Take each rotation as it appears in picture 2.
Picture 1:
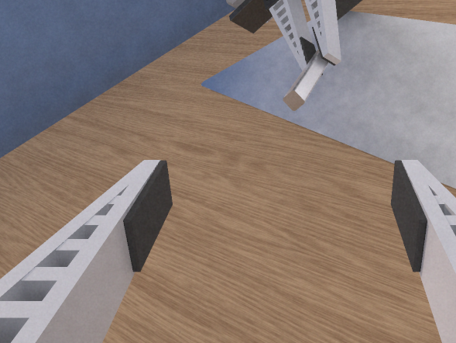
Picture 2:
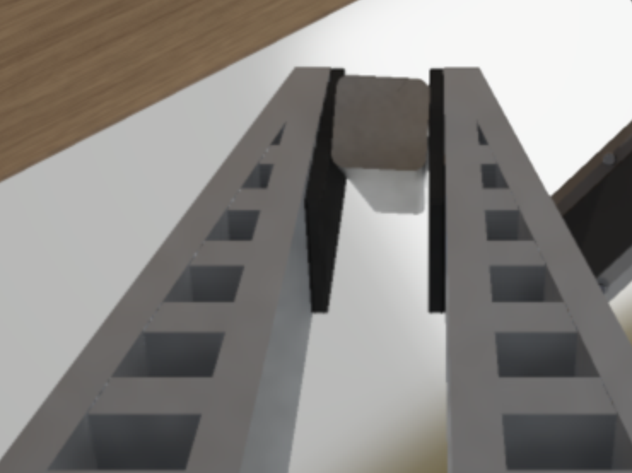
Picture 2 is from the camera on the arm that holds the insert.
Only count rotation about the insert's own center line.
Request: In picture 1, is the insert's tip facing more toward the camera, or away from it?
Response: Toward

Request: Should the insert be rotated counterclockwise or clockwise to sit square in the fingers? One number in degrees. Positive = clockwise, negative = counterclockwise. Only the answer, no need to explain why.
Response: -3

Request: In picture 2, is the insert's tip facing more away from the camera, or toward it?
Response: Away
